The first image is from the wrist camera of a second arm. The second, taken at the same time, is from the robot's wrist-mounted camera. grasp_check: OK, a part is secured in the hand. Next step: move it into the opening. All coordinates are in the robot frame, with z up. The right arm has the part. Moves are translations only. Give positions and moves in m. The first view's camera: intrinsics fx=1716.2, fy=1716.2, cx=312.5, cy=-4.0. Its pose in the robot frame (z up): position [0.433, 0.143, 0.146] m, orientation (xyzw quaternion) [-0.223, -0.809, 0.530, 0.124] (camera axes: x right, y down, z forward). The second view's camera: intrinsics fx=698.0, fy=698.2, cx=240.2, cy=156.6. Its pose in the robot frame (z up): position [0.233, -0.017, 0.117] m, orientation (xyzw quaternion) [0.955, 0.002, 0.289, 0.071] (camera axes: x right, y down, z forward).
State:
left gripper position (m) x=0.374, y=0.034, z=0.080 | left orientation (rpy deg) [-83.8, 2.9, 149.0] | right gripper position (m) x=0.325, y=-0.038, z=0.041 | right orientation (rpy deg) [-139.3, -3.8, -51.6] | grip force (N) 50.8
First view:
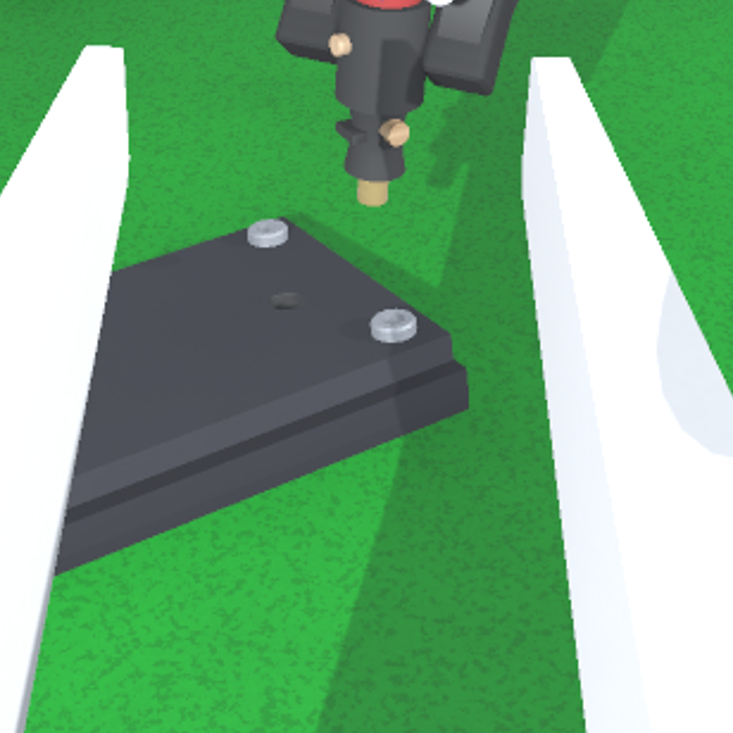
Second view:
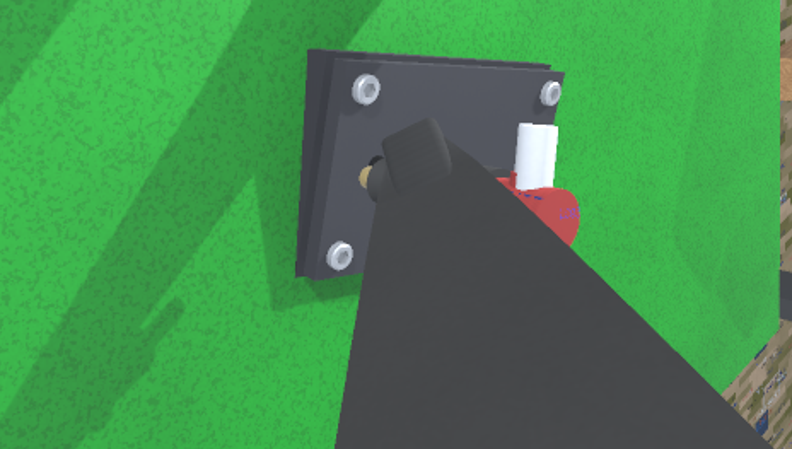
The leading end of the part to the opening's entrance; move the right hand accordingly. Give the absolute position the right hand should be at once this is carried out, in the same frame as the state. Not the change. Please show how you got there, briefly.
Now at x=0.325, y=-0.038, z=0.041
Move by x=0.014, y=0.000, z=-0.012
x: 0.325 + 0.014 = 0.339
y: -0.038 + 0.000 = -0.038
z: 0.041 - 0.012 = 0.029
Answer: x=0.339, y=-0.038, z=0.029

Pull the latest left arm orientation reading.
[-83.8, 2.9, 149.0]
